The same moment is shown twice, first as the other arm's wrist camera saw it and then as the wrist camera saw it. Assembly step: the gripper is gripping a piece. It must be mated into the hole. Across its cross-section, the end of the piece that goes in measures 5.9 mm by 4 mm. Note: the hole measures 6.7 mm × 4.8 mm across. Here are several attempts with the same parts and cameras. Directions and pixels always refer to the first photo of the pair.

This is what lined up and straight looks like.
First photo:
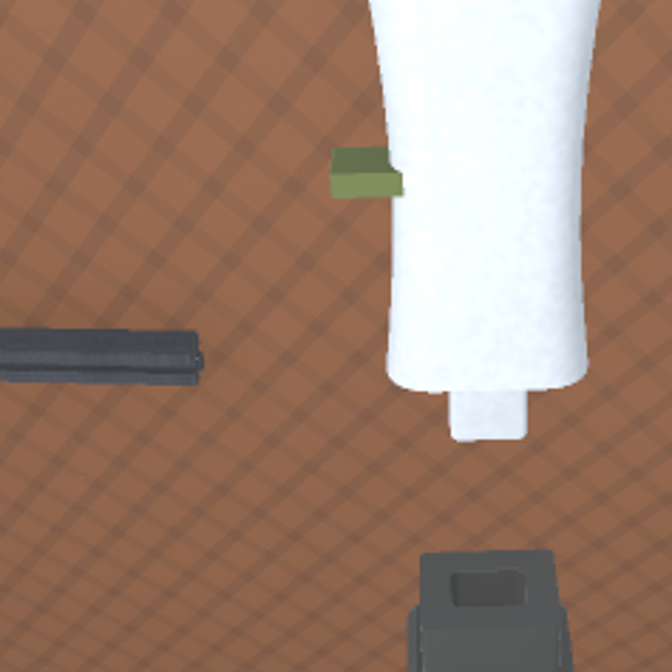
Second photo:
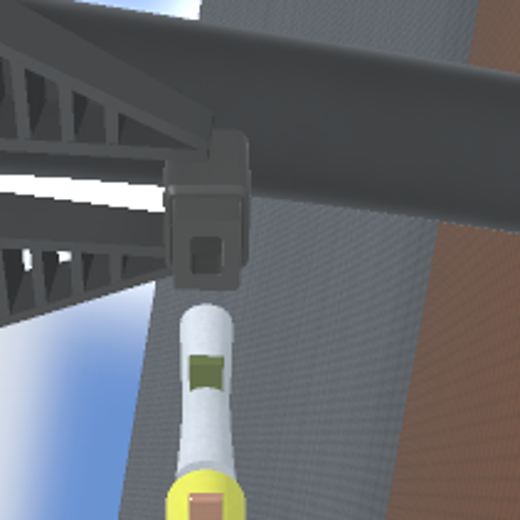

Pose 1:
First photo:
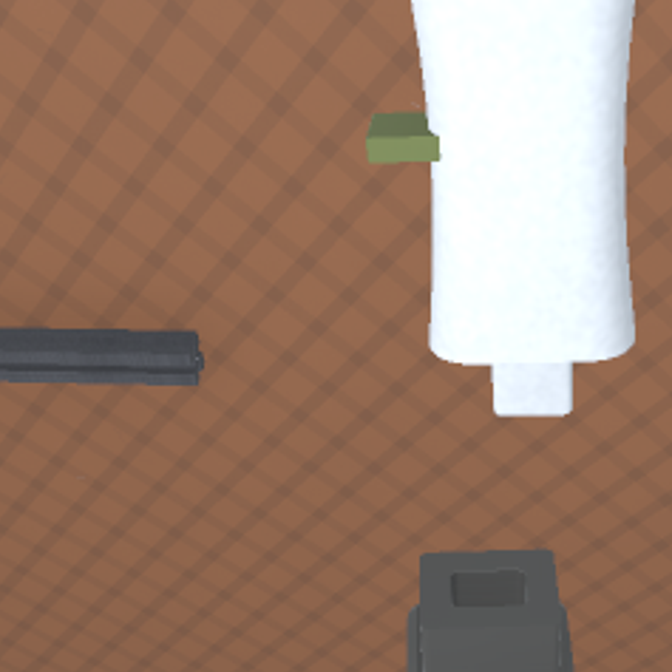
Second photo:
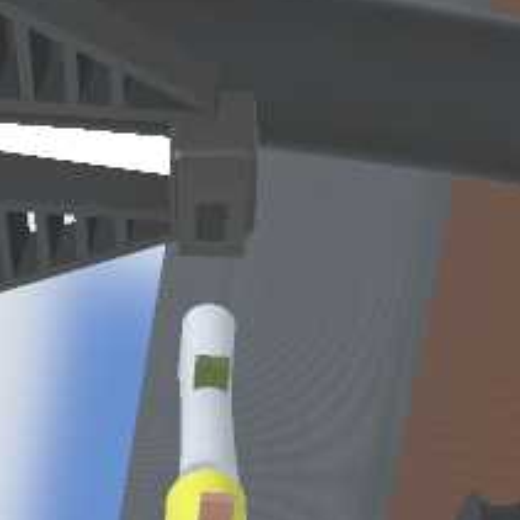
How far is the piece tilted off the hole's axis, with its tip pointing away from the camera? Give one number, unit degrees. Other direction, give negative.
-1
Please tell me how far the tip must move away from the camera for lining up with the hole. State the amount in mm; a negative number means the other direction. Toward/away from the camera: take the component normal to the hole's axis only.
0.3
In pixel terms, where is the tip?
(533,401)
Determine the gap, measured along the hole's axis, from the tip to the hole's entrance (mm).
18.7 mm

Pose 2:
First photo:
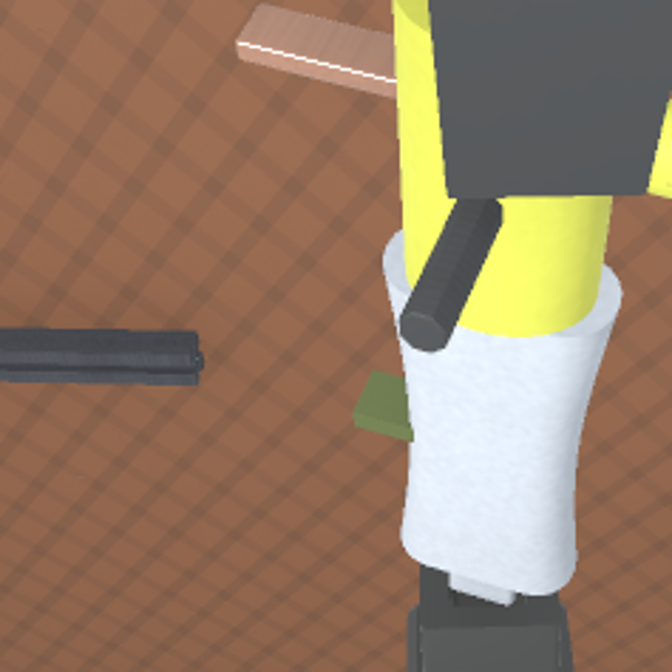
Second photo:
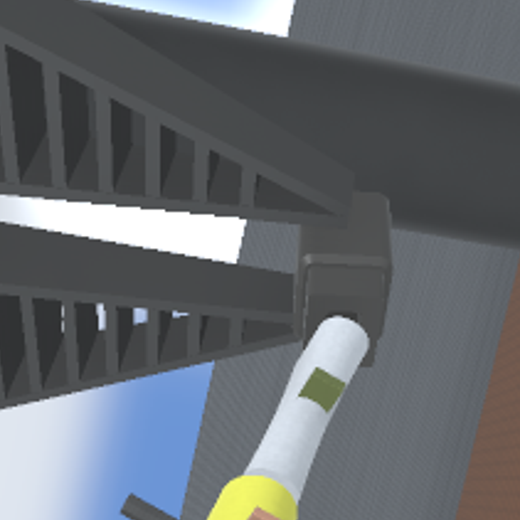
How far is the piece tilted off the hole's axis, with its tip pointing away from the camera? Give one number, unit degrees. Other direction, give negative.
17
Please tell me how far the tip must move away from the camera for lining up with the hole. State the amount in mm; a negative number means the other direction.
0.1
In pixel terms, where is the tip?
(486,579)
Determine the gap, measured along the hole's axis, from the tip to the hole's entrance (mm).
0.9 mm

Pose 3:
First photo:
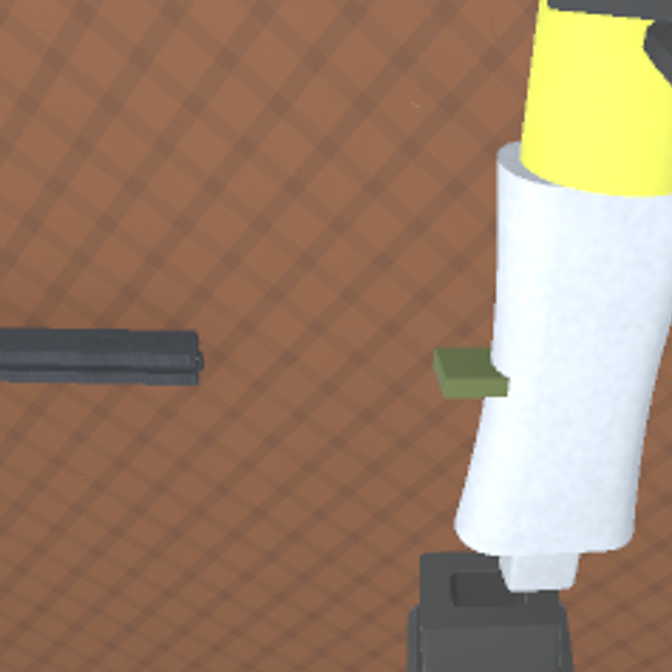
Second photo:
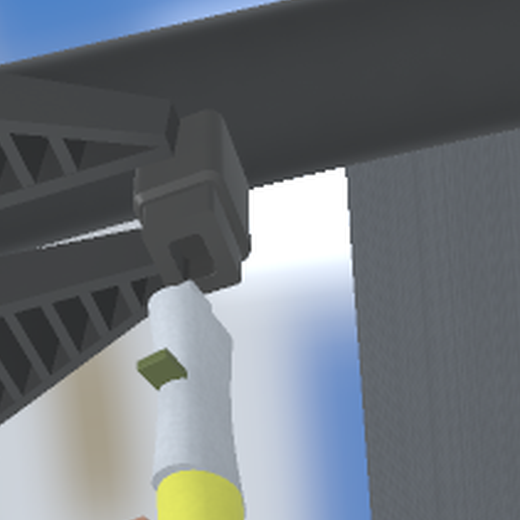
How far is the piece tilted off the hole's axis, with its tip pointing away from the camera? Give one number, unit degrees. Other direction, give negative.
-1
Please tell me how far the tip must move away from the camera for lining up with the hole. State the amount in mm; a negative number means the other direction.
1.6
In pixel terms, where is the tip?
(535,575)
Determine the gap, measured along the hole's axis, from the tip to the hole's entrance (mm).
2.8 mm

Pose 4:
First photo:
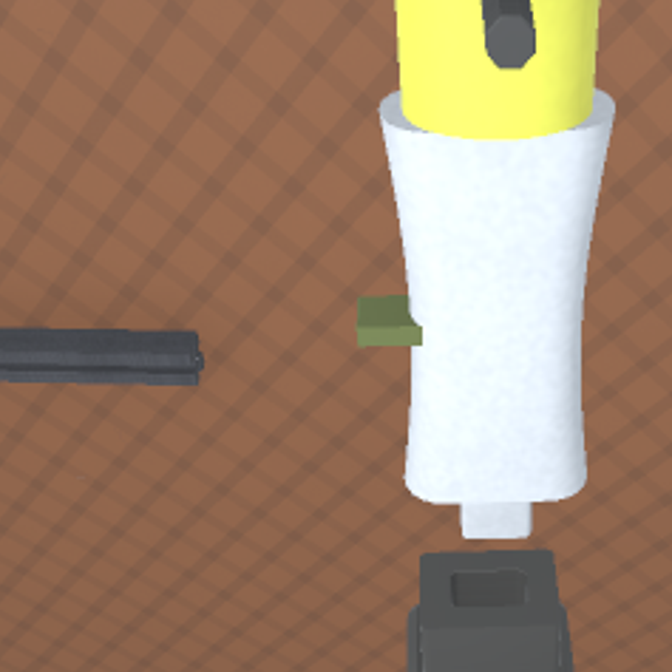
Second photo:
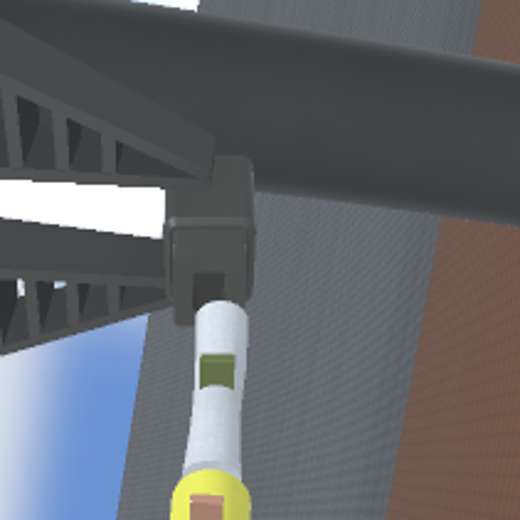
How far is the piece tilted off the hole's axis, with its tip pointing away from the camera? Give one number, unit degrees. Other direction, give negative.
3
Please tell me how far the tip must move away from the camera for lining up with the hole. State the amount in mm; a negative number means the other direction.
-1.9
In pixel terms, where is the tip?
(495,523)
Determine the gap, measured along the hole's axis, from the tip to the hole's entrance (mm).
5.5 mm

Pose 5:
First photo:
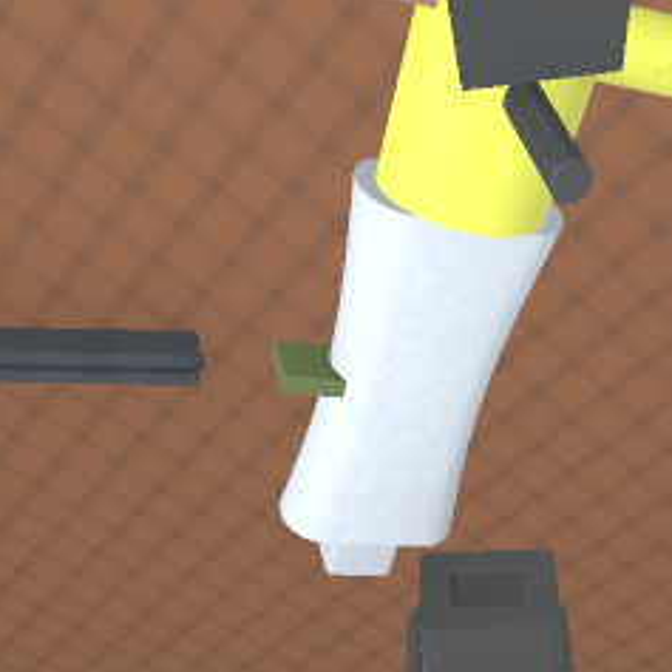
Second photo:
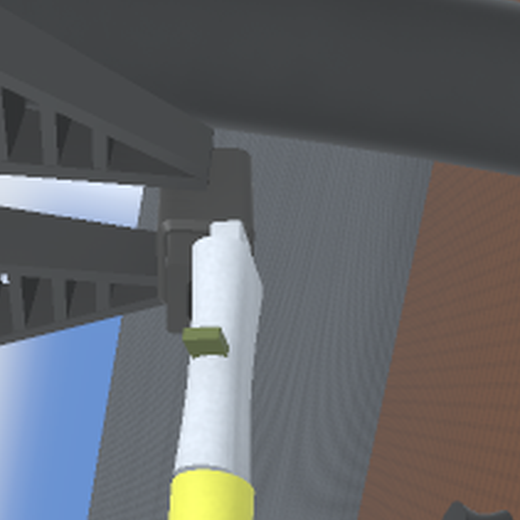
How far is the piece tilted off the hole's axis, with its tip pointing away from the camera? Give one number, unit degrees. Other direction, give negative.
4
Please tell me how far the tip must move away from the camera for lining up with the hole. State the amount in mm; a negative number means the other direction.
-3.4
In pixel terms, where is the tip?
(353,559)
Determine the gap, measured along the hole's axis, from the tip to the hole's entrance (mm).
1.1 mm
